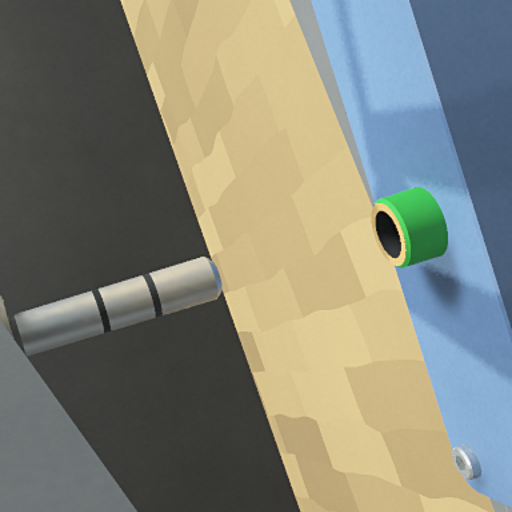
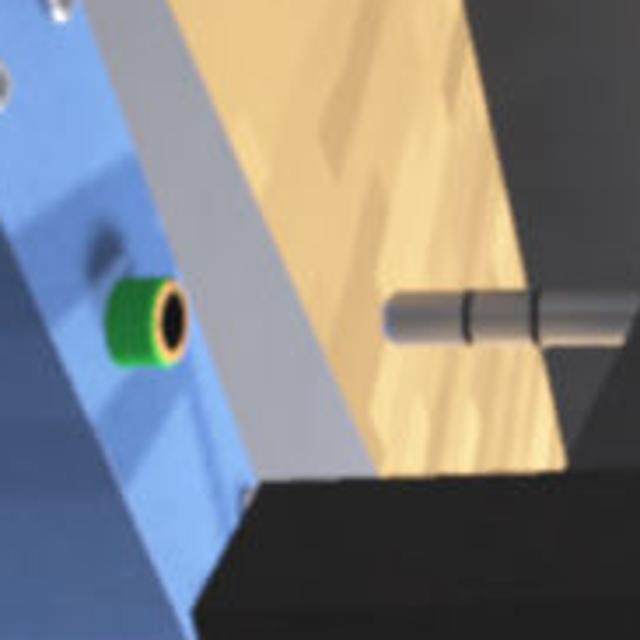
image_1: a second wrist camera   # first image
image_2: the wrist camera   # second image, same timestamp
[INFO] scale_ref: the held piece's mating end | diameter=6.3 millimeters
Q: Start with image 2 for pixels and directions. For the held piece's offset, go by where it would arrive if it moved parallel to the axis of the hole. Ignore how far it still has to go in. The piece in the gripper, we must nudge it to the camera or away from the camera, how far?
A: To the camera, 2.0 mm.

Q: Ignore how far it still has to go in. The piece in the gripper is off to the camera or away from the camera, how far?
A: Away from the camera, 2.0 mm.

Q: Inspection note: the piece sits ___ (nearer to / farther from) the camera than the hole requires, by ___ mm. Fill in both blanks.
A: Farther from, 2.0 mm
